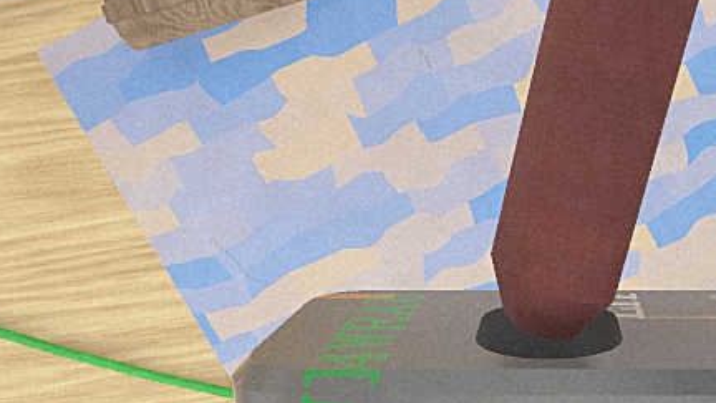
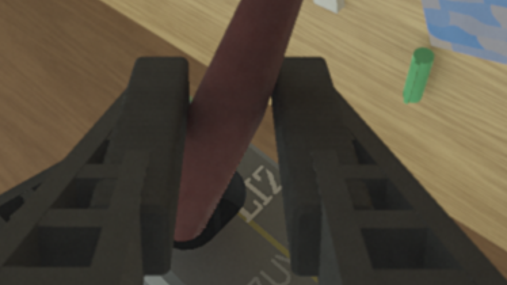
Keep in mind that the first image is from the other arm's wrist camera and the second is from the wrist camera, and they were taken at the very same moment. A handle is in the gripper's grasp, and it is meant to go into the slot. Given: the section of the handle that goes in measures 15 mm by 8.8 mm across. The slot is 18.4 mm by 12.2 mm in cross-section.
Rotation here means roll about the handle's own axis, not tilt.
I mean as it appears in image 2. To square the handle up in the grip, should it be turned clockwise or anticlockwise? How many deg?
Anticlockwise, 28°
